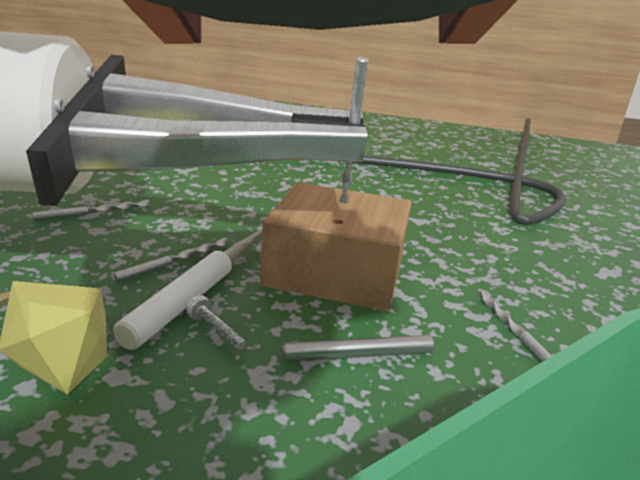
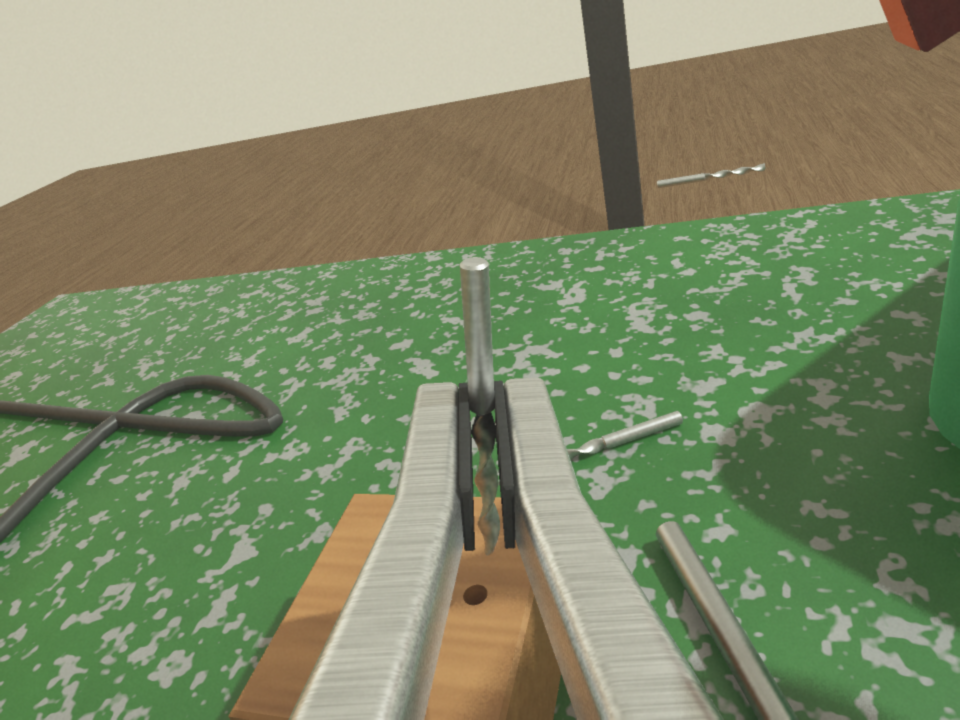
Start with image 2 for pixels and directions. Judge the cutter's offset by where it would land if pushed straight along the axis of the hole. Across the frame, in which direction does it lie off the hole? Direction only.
right
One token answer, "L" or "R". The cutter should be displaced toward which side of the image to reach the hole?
L
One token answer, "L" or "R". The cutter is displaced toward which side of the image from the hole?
R
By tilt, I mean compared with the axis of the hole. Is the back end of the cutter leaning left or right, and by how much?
Right, 9.2°
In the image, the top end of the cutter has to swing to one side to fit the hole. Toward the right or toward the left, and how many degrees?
Toward the left, 9.2°
